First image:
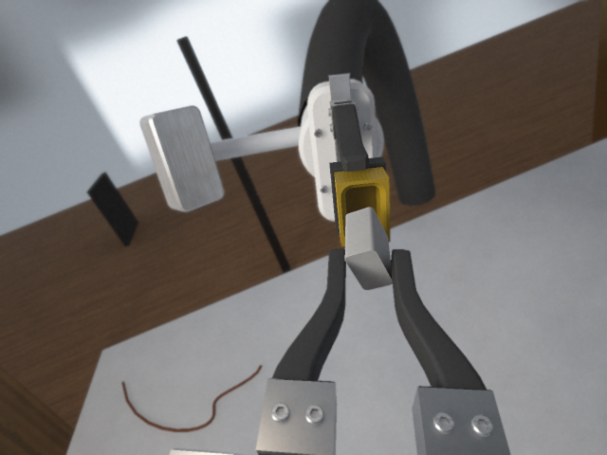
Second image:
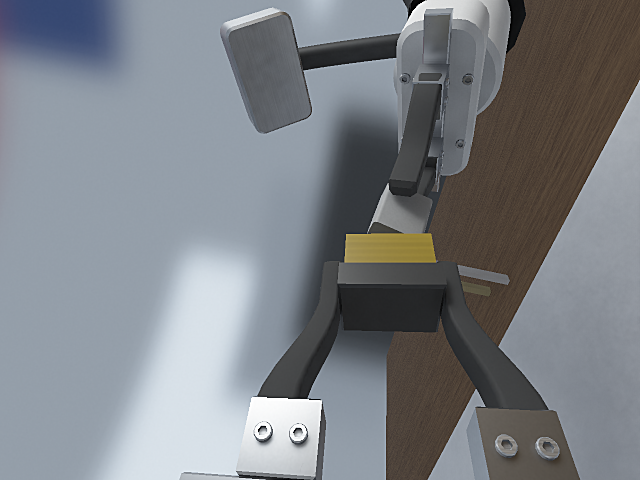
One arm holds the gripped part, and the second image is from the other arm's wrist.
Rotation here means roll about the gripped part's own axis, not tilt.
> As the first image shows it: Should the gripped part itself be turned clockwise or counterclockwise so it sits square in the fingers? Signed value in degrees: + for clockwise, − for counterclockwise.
+23
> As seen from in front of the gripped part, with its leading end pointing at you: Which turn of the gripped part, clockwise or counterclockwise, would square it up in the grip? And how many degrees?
23° counterclockwise
